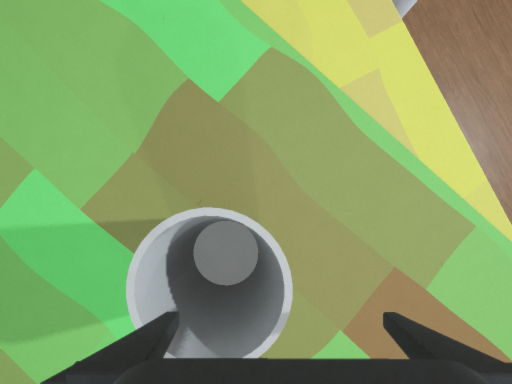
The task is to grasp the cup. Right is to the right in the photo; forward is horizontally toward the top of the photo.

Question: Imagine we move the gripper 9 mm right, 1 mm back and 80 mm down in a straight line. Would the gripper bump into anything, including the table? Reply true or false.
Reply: true
